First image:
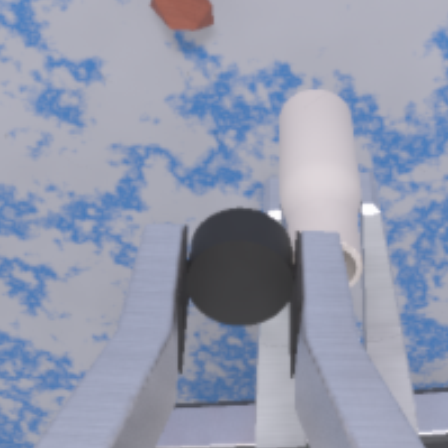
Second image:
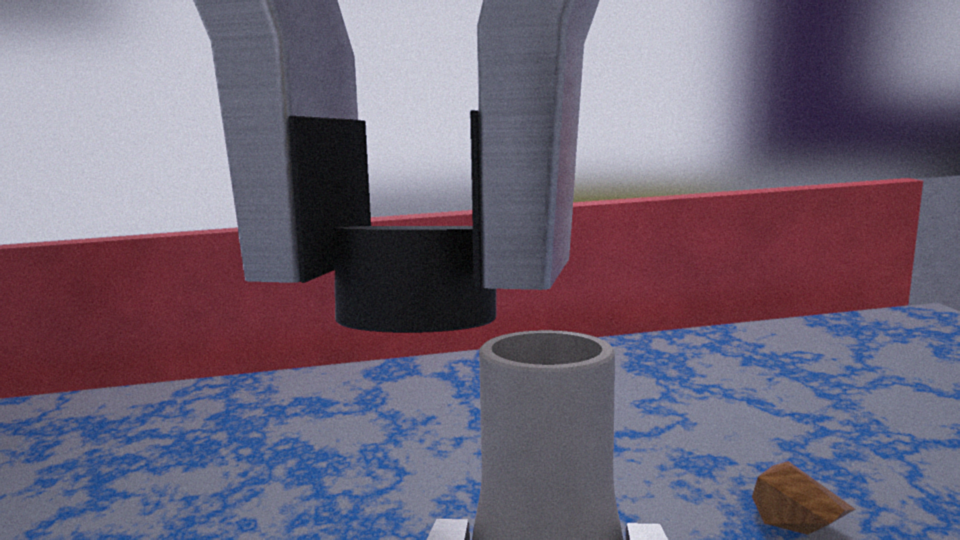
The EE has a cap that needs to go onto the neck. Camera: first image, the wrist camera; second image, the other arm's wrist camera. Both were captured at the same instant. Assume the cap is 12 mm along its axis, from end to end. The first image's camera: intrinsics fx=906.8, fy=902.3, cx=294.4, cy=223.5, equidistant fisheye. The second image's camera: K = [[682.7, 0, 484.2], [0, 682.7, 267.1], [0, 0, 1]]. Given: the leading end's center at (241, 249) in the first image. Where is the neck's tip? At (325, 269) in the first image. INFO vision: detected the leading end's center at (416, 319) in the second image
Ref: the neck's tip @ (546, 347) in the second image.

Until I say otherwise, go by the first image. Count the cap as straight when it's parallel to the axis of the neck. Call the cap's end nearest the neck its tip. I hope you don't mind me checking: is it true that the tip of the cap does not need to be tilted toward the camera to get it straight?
No
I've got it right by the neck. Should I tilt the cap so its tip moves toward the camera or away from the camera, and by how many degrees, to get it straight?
Tip toward the camera, 5°
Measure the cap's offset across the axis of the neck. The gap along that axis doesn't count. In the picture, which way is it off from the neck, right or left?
left
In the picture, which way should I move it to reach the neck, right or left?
right
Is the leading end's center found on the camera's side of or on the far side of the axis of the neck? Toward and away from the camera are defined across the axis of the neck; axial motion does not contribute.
camera's side
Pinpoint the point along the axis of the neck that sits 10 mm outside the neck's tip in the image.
(327, 301)
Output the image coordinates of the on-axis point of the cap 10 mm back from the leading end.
(240, 278)
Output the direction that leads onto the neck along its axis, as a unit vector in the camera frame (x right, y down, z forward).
[-0.02, -0.62, 0.78]
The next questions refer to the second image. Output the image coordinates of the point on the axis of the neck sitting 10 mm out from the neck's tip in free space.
(546, 264)
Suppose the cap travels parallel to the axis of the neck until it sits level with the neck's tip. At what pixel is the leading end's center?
(417, 329)
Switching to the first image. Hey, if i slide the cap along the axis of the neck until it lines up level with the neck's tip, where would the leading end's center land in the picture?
(241, 245)
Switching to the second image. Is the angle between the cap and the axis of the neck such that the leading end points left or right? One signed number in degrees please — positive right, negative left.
-1
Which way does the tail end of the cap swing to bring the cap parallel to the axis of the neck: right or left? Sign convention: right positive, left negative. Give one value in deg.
-1
